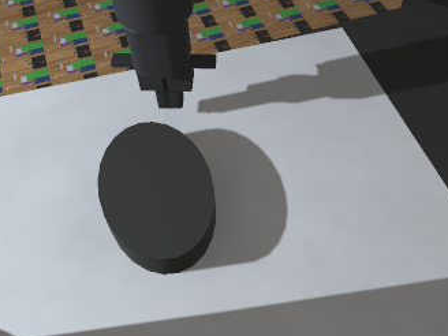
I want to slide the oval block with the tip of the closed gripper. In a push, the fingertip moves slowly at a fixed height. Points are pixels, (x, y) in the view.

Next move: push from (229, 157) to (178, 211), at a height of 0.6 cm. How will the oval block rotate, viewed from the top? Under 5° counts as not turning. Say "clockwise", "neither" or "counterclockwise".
clockwise
